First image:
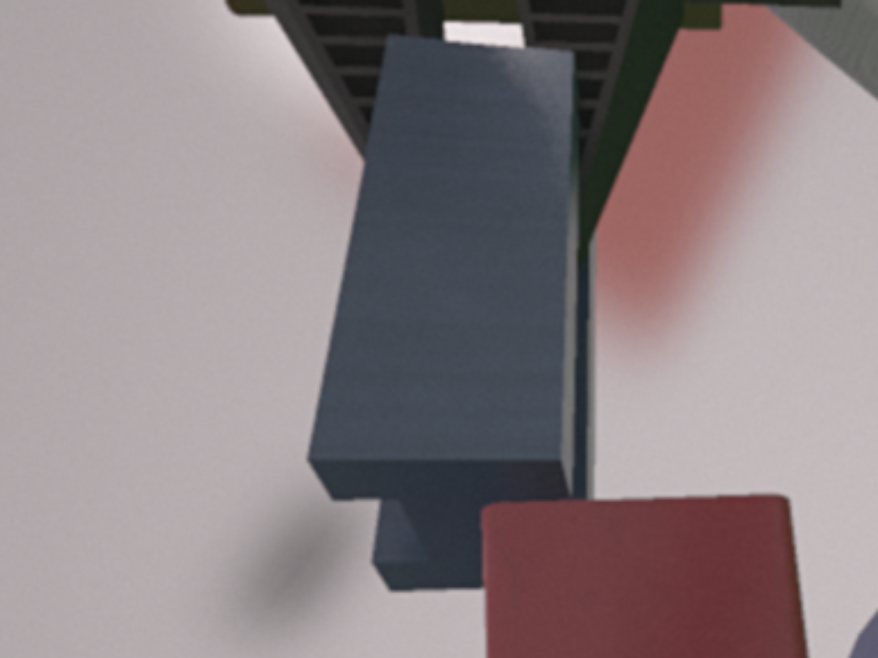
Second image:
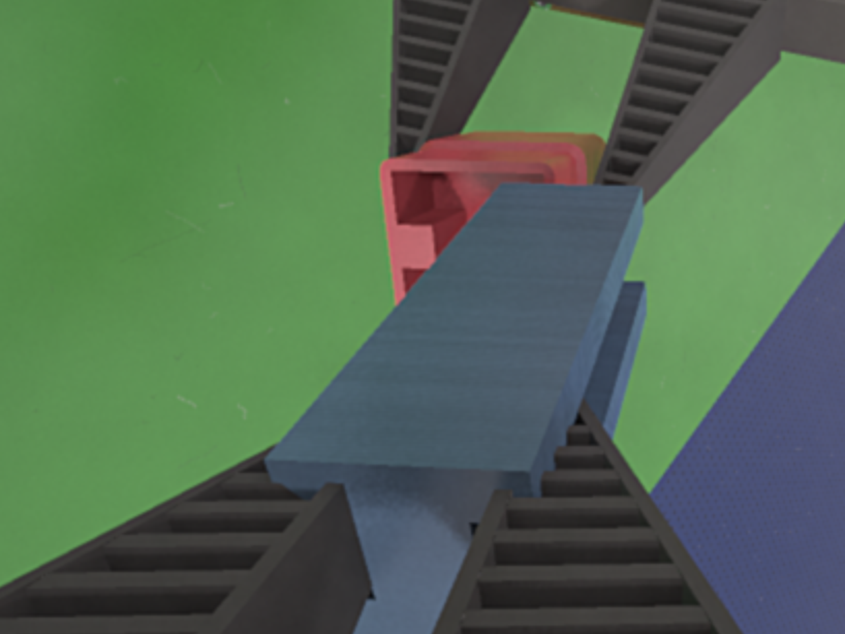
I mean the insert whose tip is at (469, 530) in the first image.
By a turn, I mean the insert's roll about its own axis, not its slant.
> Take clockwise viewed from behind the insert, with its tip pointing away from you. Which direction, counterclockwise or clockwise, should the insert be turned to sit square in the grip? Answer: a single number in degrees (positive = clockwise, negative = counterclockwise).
1
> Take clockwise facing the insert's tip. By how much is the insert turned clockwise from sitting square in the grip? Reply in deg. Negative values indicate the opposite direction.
1
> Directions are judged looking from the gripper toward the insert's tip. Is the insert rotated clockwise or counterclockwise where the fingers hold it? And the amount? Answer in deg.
1° counterclockwise
